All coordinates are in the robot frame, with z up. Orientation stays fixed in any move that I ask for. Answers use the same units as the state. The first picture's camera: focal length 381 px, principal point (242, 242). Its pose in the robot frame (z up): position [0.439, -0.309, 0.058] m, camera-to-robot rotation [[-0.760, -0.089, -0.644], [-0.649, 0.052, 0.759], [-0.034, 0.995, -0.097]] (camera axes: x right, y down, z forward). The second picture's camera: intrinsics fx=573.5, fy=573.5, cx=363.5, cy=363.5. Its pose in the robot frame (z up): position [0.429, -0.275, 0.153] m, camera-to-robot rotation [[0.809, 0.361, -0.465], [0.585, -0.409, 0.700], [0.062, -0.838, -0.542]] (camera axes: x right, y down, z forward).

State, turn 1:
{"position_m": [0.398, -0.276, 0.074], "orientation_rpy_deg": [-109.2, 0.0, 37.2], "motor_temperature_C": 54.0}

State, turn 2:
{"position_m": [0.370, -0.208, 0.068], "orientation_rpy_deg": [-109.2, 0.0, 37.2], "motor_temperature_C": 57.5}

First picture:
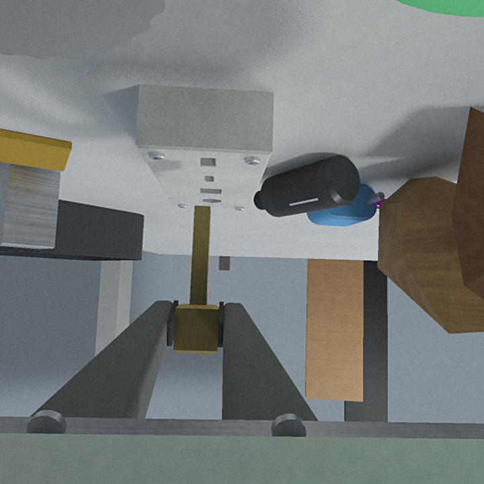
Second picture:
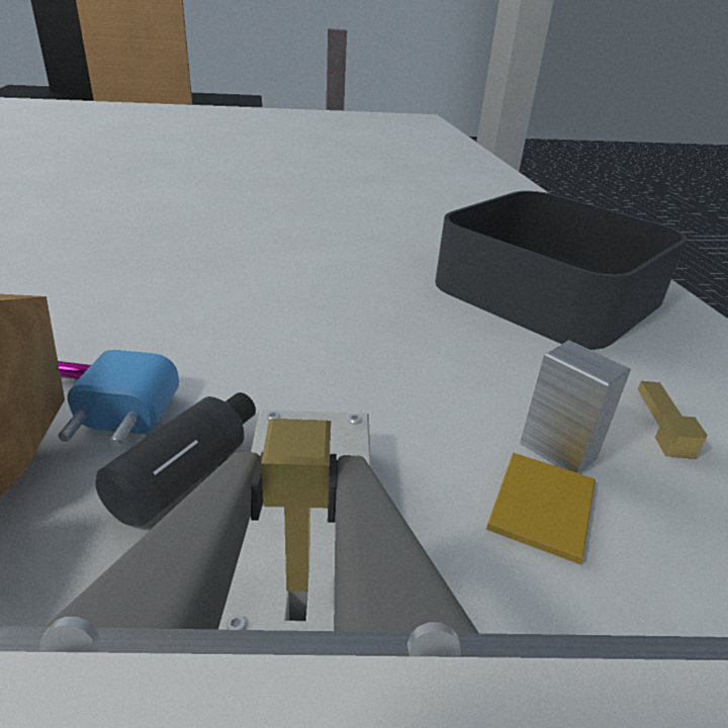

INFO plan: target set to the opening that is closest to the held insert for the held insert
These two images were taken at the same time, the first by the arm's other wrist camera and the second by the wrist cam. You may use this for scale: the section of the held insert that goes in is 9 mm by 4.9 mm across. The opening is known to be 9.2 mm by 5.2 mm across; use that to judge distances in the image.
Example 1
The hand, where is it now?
[0.370, -0.208, 0.068]
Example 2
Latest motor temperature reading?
57.5 C
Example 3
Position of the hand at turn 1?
[0.398, -0.276, 0.074]
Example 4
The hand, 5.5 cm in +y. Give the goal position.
[0.370, -0.153, 0.068]
